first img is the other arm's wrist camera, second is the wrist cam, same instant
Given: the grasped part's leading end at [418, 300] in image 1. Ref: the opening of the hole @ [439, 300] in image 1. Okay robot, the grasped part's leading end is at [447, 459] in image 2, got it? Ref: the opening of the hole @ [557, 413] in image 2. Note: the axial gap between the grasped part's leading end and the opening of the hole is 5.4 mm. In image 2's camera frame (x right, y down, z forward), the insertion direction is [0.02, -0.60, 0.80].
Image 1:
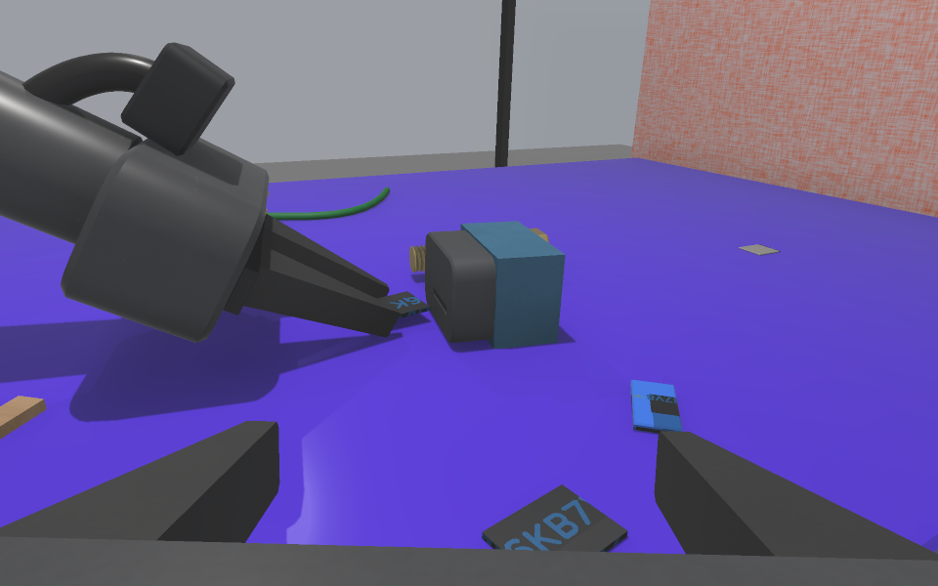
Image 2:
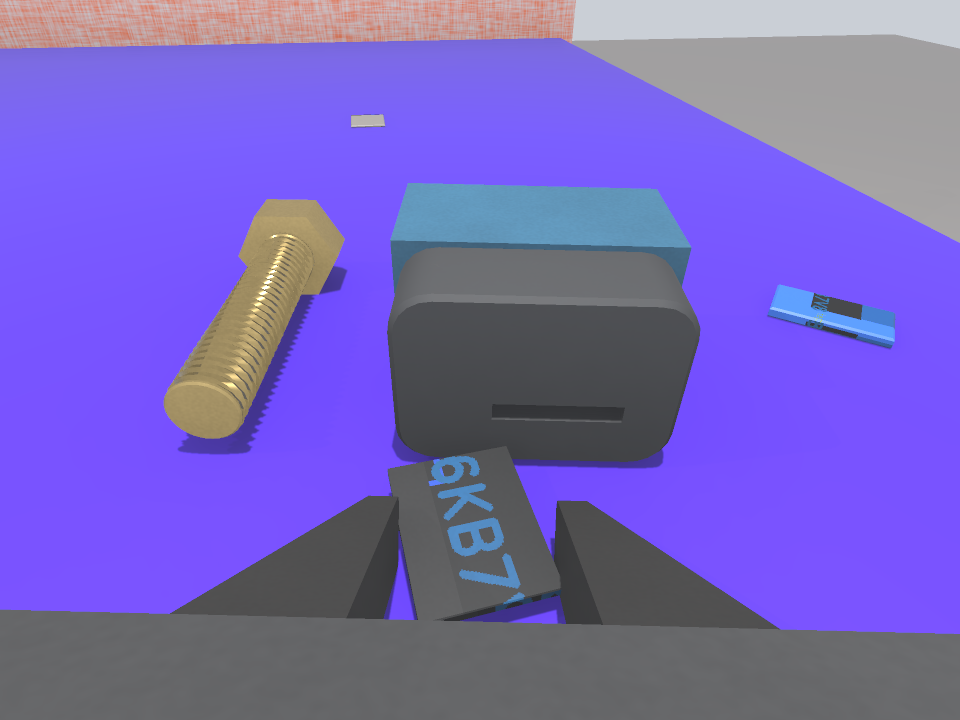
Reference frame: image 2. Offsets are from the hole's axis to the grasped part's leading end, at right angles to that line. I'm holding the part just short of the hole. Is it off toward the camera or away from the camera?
It's off away from the camera.
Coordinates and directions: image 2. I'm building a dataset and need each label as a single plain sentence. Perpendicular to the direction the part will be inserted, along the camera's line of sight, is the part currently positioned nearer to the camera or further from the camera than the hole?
It is positioned further from the camera.
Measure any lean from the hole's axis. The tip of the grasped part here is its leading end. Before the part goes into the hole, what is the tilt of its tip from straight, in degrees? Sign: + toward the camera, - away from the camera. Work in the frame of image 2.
+4°
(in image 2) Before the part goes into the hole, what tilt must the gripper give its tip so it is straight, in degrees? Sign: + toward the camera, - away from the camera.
-4°
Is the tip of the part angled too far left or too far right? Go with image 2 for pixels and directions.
Too far left
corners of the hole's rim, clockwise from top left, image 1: [433, 286], [446, 306], [446, 314], [433, 294]
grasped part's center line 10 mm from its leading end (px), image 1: [400, 304]
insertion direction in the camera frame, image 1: [0.96, -0.07, 0.27]
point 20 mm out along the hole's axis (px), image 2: [567, 492]
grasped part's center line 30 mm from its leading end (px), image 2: [490, 597]
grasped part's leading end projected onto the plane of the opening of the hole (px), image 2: [449, 440]
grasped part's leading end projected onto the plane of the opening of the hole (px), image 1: [429, 299]
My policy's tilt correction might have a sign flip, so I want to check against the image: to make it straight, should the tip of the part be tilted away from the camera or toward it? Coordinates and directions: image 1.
The tip should be tilted toward the camera.
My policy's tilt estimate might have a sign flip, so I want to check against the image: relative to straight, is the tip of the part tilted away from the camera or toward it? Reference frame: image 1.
The tip is tilted away from the camera.
